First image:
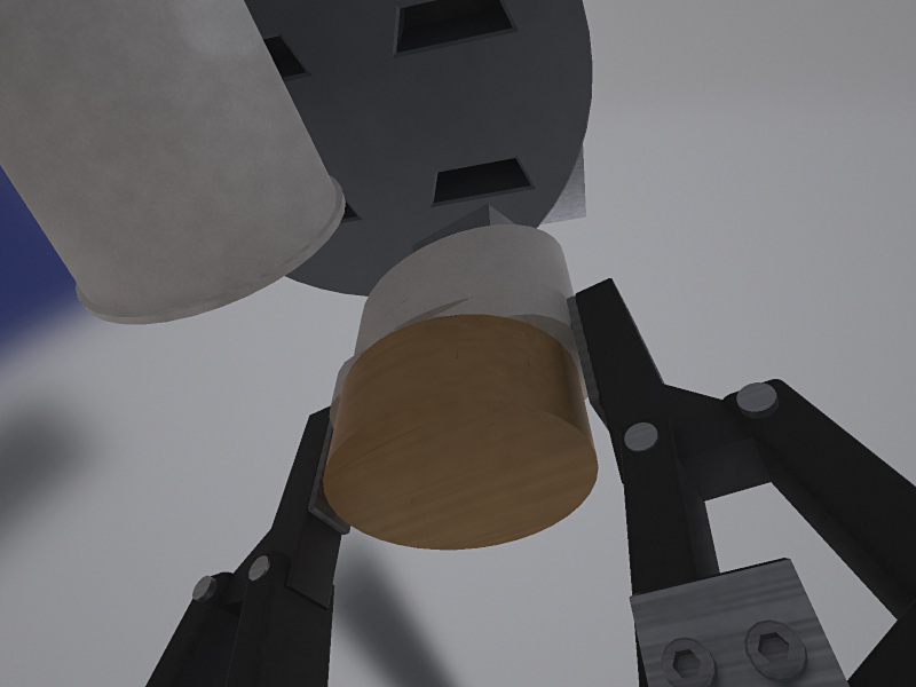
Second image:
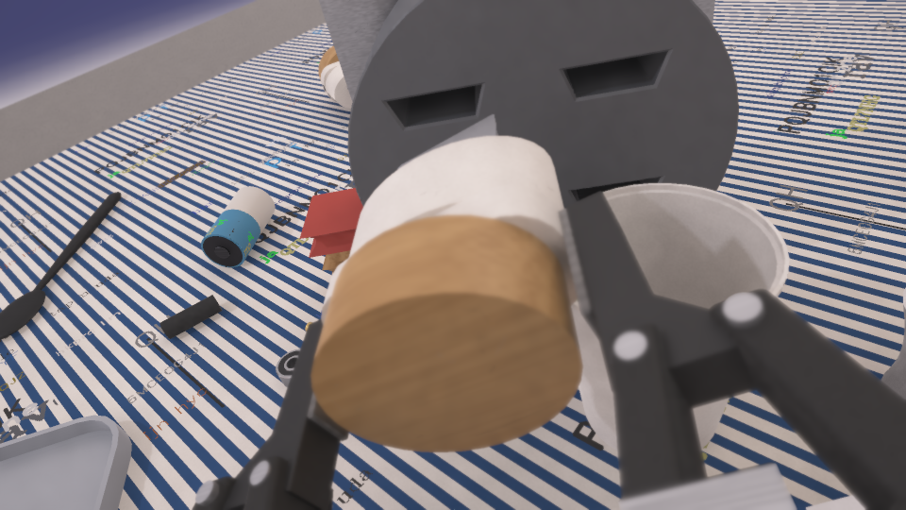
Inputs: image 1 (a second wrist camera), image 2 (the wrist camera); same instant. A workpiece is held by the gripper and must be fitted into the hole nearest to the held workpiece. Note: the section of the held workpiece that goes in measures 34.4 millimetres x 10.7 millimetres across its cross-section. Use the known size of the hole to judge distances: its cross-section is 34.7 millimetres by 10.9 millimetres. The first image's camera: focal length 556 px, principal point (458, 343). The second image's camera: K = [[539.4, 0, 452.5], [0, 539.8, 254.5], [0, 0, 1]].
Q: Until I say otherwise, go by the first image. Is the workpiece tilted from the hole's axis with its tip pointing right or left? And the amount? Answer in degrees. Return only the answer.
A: 0°
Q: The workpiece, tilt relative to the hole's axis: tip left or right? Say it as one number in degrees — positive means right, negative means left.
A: 0
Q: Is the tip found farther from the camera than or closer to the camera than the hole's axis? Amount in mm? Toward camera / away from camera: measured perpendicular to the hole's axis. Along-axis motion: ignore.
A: farther, 1 mm
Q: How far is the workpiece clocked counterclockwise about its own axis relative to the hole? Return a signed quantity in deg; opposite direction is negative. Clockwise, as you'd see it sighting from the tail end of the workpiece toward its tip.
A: +21
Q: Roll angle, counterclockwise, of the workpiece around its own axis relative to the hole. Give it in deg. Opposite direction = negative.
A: +21
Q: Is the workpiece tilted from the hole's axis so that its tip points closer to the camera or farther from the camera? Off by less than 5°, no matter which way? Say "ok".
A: ok
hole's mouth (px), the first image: (479, 181)
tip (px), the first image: (458, 237)
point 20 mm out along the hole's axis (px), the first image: (480, 210)
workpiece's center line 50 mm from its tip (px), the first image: (458, 351)
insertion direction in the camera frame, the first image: [0.00, -0.67, 0.74]
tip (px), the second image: (453, 153)
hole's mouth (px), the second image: (436, 108)
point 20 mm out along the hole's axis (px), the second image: (433, 135)
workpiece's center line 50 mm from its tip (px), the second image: (449, 258)
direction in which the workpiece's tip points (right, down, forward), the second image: [0.02, -0.64, 0.77]
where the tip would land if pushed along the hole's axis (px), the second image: (455, 105)
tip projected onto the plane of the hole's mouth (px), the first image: (459, 184)
